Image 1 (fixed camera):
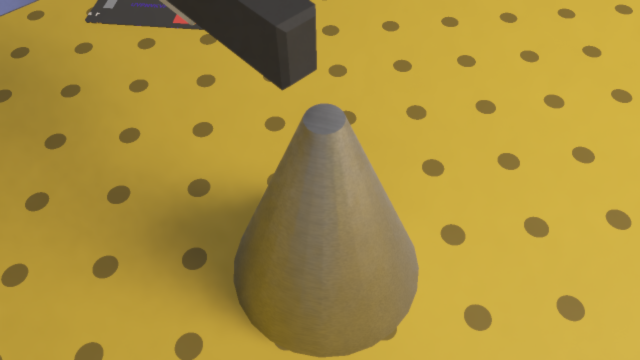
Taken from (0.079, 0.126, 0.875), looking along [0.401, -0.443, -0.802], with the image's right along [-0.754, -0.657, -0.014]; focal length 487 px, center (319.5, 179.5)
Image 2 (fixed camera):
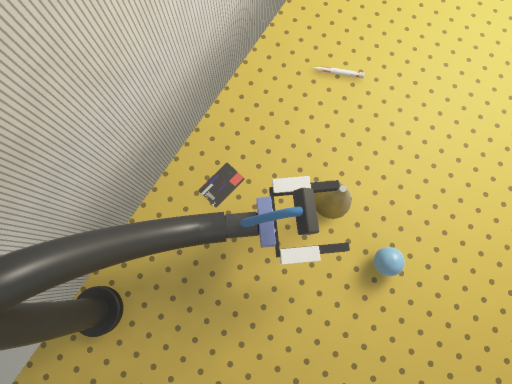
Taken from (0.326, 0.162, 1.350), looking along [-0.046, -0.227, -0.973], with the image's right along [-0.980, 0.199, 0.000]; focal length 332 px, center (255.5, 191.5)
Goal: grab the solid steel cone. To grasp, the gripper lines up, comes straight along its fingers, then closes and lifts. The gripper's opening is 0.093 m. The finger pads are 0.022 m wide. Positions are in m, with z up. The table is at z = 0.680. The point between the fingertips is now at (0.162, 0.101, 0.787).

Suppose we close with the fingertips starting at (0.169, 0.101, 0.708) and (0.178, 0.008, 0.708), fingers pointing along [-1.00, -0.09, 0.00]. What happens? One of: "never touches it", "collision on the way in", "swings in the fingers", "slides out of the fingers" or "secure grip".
slides out of the fingers
